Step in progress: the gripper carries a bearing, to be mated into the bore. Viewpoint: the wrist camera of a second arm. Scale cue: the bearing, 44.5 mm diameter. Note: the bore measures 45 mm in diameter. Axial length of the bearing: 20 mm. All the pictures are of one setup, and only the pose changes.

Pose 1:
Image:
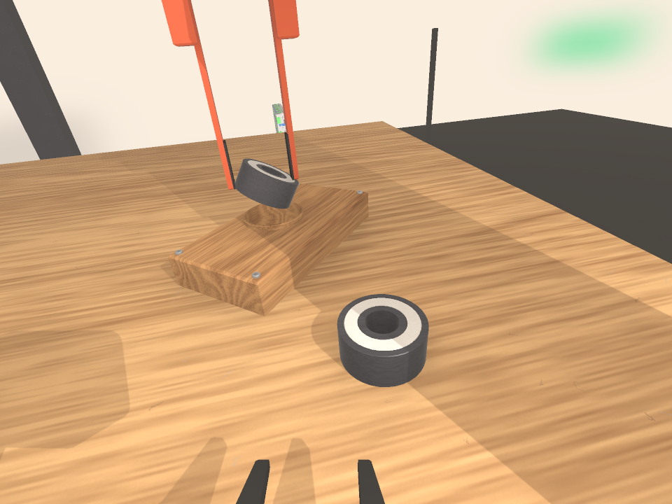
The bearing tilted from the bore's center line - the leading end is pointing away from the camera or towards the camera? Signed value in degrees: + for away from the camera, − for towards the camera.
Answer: -2
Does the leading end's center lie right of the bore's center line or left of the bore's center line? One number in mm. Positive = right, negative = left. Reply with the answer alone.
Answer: -6
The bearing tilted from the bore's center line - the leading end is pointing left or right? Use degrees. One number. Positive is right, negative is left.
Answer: -30
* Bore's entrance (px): (273, 212)
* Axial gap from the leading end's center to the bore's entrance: 14 mm

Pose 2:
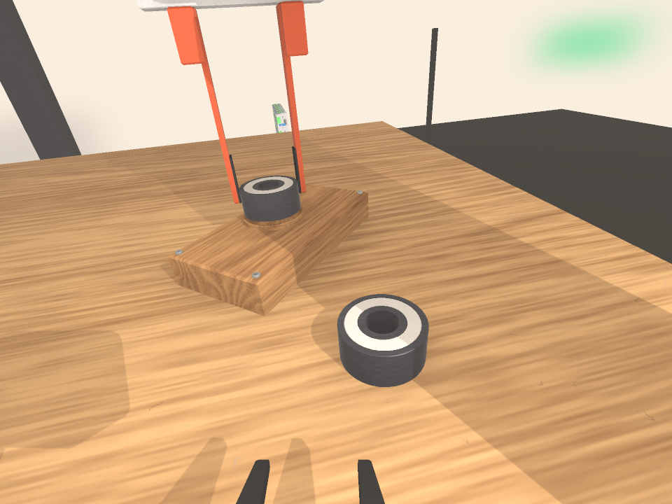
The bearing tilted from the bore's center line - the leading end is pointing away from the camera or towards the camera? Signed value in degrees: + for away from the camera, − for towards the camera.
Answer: 0
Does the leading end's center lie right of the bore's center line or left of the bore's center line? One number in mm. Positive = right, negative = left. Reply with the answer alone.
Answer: 0
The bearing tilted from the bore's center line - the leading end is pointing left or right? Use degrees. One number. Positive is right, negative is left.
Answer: 0
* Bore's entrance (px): (273, 212)
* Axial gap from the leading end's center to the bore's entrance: 3 mm

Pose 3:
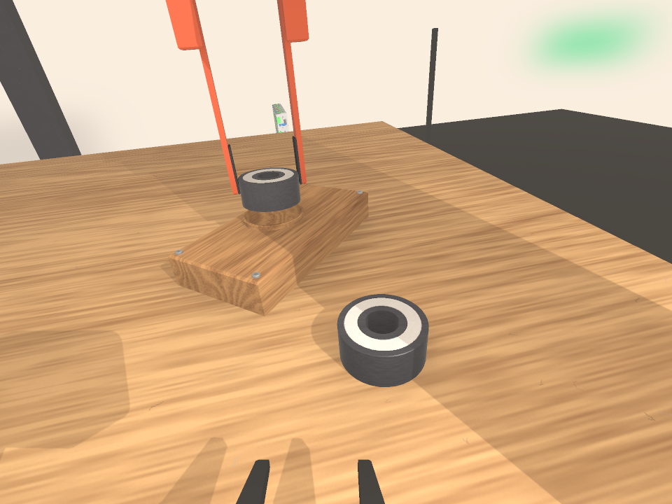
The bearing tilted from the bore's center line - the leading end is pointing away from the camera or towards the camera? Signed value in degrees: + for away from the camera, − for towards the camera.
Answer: -2
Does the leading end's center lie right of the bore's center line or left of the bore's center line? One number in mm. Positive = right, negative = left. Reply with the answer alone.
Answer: 0
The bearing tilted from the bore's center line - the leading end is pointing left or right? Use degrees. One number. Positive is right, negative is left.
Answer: -2
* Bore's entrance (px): (273, 212)
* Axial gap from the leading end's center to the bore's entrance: 11 mm

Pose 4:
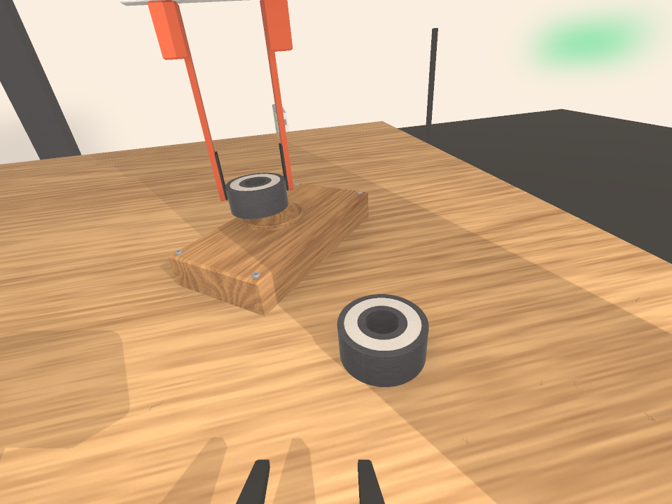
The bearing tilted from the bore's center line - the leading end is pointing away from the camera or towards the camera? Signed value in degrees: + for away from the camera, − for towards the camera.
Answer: 0
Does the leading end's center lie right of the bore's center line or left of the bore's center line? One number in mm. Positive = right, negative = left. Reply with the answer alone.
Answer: -9
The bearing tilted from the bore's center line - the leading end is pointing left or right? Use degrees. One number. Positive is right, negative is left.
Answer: 0
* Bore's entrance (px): (273, 212)
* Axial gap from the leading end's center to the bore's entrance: 6 mm

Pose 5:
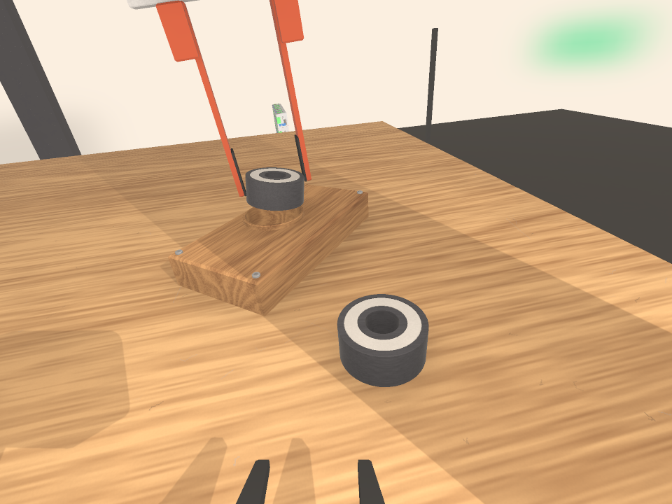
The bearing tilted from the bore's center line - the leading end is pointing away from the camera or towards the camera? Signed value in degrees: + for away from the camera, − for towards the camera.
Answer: 0
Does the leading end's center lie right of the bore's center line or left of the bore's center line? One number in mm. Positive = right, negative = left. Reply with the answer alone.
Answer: 3
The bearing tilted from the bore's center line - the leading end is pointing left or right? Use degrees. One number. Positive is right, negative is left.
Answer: -9
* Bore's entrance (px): (273, 212)
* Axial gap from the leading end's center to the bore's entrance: 9 mm

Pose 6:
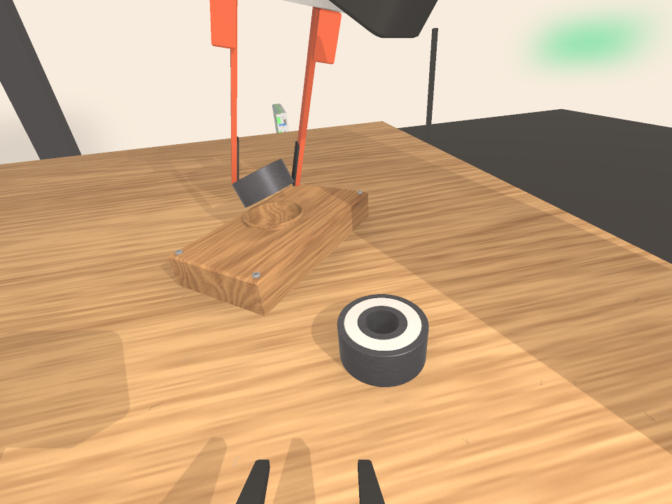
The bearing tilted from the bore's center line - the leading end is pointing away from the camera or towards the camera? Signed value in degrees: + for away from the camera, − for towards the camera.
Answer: -18
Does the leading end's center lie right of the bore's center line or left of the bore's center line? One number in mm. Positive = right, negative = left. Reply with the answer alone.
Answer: 0
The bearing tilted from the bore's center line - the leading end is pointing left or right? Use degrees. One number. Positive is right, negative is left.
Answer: 19
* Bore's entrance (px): (273, 212)
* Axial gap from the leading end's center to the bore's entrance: 11 mm

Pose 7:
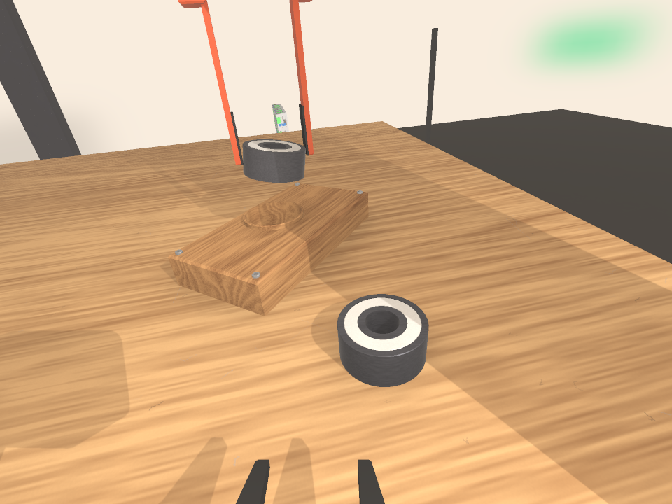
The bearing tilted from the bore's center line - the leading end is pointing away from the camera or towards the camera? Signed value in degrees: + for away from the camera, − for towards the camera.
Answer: 0
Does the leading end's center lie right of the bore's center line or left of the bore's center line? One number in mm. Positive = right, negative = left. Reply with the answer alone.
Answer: 6
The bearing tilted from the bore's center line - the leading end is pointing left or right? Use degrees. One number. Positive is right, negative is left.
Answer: -10
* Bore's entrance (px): (273, 212)
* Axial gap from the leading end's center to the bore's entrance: 32 mm

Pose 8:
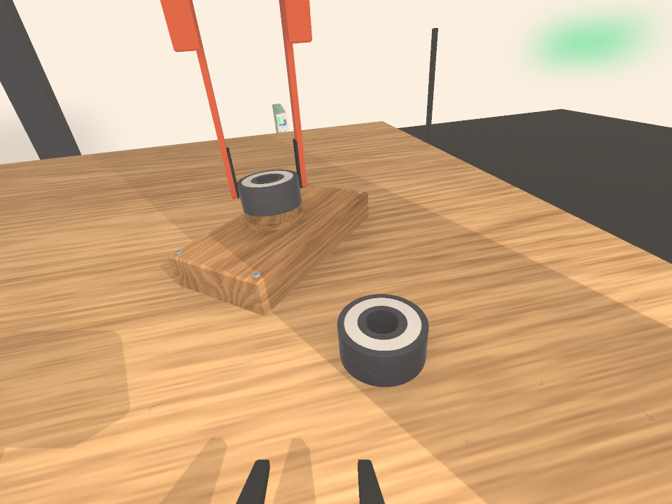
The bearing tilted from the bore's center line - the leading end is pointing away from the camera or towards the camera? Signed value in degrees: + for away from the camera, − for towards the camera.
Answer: -1
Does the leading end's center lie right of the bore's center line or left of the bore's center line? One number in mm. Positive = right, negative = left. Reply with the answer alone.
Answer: 1
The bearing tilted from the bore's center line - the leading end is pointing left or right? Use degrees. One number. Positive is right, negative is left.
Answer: 1
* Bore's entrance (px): (273, 212)
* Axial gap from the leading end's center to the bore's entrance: 10 mm
